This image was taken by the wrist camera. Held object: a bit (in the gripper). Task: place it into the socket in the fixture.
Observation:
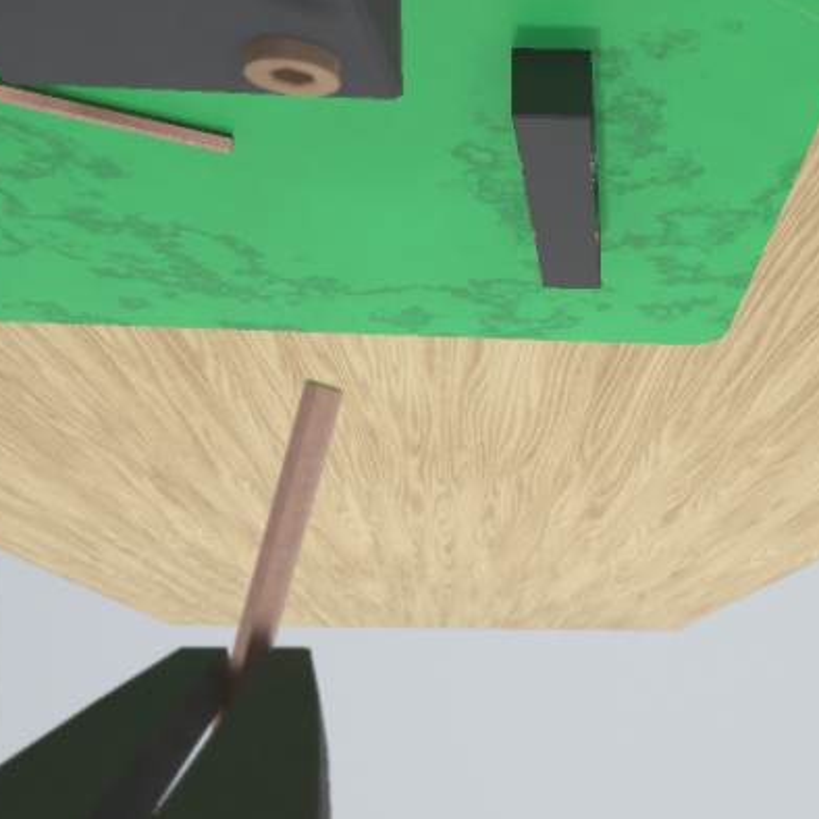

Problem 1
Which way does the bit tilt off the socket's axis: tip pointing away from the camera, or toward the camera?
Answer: Toward

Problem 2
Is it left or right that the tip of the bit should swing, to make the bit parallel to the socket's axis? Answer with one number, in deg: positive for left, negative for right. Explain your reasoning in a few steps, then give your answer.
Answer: Tip at (325, 384)
30 mm back along its center line: (262, 612)
If it were straight, that would be at (332, 627)
The difference has a component of 70.1 px left
At about 8.34 px/mm, that's 70.1 / 8.34 = 8.4 mm
Its back end leans asin(8.4 / 30) = 16° that way, so its tip points right
Answer: 16

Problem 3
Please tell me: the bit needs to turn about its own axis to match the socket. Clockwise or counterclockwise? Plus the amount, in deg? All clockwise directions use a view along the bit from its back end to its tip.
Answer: Clockwise, 5°

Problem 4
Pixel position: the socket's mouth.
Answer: (292, 78)

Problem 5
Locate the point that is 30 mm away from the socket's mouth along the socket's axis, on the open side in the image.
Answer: (301, 336)

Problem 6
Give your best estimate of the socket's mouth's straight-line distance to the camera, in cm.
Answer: 15.5 cm

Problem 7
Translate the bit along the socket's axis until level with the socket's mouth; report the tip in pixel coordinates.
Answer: (316, 79)
